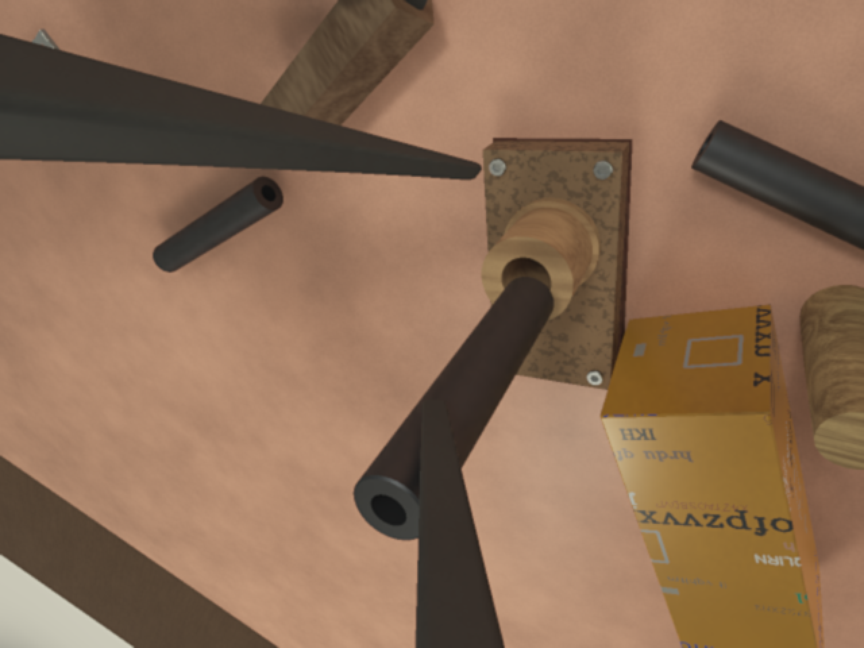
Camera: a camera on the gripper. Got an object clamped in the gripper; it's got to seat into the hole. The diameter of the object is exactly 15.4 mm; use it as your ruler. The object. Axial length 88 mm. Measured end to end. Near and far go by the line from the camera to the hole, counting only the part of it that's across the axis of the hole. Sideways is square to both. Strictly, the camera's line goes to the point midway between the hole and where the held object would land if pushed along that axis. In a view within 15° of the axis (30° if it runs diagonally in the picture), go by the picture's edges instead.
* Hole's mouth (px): (525, 281)
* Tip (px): (528, 300)
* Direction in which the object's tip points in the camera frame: [0.41, -0.46, 0.79]
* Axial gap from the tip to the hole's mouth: 9 mm
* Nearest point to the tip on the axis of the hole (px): (517, 293)
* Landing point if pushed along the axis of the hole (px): (536, 288)

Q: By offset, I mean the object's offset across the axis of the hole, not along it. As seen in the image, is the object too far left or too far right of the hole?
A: Too far right

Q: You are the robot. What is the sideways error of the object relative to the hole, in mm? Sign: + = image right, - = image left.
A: +4 mm
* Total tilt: 0°
